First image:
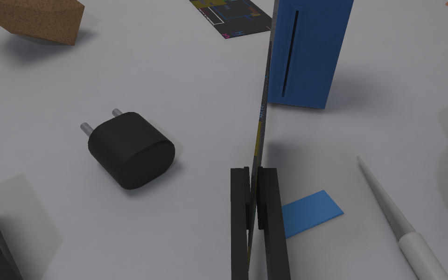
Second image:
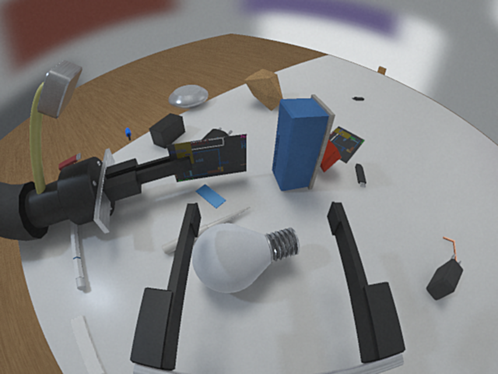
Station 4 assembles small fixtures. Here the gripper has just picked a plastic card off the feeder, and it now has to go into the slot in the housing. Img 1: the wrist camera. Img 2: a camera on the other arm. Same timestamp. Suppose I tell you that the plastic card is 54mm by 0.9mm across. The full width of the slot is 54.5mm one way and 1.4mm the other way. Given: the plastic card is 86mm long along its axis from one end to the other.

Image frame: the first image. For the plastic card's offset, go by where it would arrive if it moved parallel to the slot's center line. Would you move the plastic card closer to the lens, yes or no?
Yes

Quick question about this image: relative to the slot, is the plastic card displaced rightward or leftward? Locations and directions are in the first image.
It's displaced leftward.

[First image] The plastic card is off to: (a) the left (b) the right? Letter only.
a

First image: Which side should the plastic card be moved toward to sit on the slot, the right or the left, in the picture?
right

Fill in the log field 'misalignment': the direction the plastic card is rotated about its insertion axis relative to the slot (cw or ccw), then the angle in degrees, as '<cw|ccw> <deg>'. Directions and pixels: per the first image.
ccw 3
